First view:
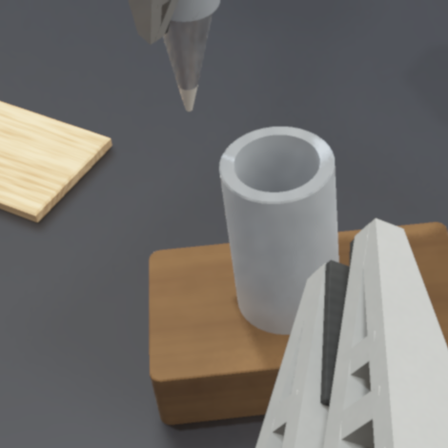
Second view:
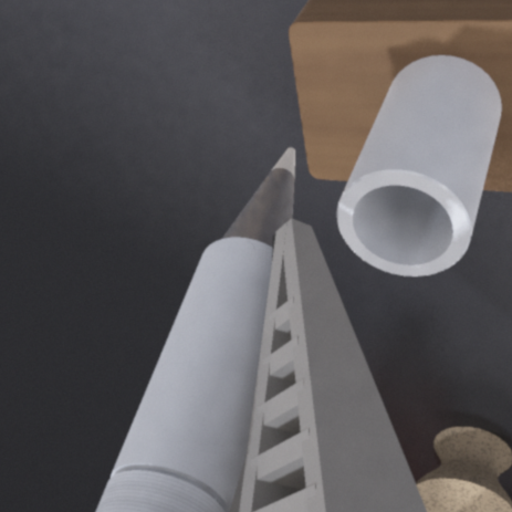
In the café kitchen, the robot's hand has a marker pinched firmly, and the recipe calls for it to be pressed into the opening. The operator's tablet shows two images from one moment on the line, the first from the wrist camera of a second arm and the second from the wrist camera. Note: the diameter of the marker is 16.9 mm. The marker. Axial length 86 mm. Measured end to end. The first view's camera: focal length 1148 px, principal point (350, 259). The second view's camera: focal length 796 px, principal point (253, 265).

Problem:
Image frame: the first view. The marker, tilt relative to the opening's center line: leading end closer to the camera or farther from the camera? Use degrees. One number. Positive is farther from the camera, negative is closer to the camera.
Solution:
4
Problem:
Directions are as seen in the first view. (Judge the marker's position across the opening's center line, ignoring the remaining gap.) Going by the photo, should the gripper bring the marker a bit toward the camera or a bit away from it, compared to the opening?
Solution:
A bit toward the camera, 20.5 mm.
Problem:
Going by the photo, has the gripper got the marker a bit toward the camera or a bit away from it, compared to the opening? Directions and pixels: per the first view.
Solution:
A bit away from the camera, 20.5 mm.
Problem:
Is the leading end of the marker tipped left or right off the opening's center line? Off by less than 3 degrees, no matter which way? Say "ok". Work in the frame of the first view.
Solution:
left
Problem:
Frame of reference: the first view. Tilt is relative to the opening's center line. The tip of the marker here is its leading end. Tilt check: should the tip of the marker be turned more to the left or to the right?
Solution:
right
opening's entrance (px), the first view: (276, 162)
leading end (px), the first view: (189, 109)
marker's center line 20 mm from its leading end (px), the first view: (186, 47)
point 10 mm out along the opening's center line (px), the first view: (274, 131)
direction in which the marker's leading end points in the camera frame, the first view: [-0.07, 0.64, 0.76]
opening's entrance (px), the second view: (401, 226)
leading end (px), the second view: (291, 150)
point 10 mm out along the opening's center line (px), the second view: (391, 257)
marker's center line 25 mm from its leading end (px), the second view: (261, 235)
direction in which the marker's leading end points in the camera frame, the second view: [0.25, -0.71, 0.66]
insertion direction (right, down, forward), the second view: [0.34, -0.65, 0.68]
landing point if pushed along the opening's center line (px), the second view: (296, 141)
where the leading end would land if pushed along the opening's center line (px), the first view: (190, 119)
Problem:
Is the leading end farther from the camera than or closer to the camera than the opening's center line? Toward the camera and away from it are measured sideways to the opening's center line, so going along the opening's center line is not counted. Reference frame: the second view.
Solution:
closer
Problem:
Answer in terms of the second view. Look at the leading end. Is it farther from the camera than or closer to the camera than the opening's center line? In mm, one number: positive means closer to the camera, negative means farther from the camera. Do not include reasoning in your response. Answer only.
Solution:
9.6
